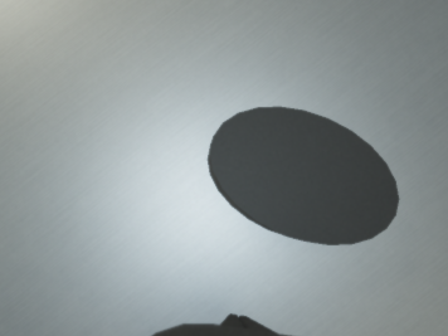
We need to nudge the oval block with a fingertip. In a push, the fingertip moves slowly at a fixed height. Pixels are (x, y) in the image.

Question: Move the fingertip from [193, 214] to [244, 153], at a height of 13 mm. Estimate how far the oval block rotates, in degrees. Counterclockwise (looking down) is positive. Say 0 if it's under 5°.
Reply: -29
